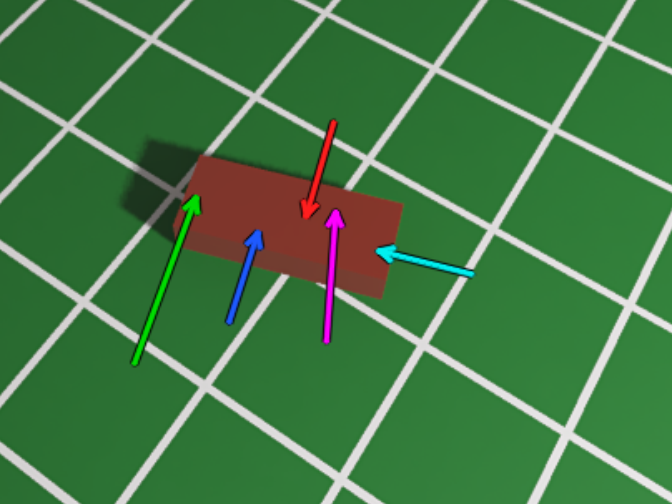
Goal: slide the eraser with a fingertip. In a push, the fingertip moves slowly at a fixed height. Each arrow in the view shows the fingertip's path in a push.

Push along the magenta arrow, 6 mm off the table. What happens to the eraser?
It slides, and turns counterclockwise by about 50° (seen from above).
